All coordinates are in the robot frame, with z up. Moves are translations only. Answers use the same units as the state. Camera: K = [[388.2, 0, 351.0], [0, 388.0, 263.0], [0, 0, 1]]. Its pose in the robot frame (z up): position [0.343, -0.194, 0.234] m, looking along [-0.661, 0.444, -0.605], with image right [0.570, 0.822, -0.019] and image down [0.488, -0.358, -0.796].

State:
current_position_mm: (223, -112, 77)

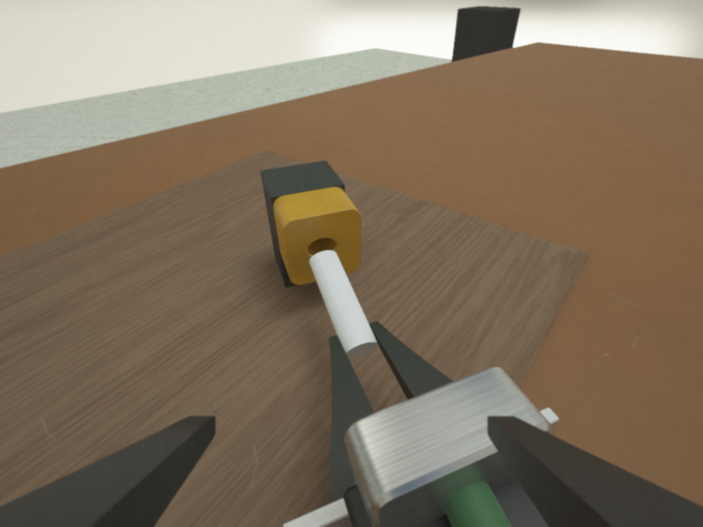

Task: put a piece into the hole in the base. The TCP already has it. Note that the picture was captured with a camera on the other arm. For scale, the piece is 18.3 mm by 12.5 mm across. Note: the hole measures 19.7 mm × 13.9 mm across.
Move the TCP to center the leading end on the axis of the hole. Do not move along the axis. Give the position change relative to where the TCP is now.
(1, 3, -2)
